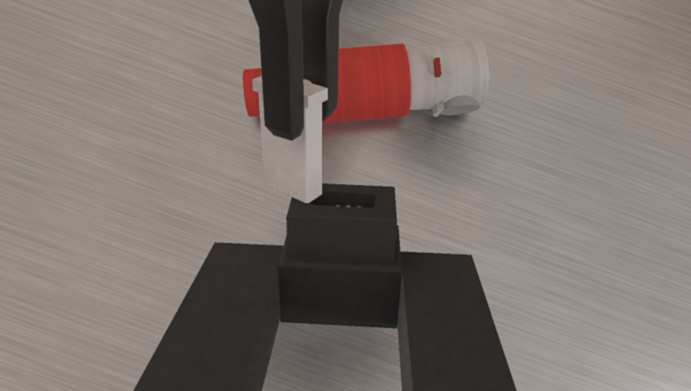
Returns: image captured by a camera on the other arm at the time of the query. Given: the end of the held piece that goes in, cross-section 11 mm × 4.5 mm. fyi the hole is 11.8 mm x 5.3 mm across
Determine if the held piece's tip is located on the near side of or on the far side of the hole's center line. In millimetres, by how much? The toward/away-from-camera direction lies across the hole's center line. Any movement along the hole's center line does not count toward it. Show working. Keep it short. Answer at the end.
Tip at [292, 190], hole at [343, 199]
Gap along the axis ≈ 0.4 mm
Pushed straight in, it lands at [292, 191]
Its miss has a component of 7.6 px to the far side
Scale that way ≈ 2.57 px/mm
Offset = 7.6 / 2.57 = 3.0 mm
=> 3.0 mm to the far side
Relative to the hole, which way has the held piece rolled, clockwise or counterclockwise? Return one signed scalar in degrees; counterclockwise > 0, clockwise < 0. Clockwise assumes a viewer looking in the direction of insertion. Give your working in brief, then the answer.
Across its tip, its midline runs from [271, 180] to [315, 199]
Matched to the hole, that would run from [263, 188] to [321, 191]
So it's rolled about 34° clockwise
=> -34
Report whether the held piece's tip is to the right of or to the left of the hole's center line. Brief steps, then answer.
Tip at [292, 190], hole at [343, 199]
Gap along the axis ≈ 0.4 mm
Pushed straight in, it lands at [292, 191]
Its miss has a component of 50.6 px left
Scale that way ≈ 5.34 px/mm
Offset = 50.6 / 5.34 = 9.5 mm
=> Left
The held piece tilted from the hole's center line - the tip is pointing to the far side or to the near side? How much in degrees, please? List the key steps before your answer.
Tip at [292, 190]
10 mm back along its center line: [291, 142]
If it were straight, that would be at [291, 141]
The difference has a component of 1.1 px to the near side
At about 2.21 px/mm, that's 1.1 / 2.21 = 0.5 mm
Its rear end leans asin(0.5 / 10) = 3° that way, so its tip points to the far side
=> 3 degrees to the far side
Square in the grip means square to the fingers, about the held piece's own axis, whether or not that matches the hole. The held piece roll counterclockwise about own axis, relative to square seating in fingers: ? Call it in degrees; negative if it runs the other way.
-6
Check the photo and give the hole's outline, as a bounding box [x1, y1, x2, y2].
[310, 191, 375, 208]
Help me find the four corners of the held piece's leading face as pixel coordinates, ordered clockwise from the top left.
[263, 185], [279, 176], [322, 194], [307, 204]
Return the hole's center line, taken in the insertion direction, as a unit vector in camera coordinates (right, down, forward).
[-0.02, 0.88, 0.47]
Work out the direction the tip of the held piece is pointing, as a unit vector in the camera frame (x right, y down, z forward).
[-0.02, 0.85, 0.52]
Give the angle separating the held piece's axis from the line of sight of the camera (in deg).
59
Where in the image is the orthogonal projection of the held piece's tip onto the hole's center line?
[343, 197]
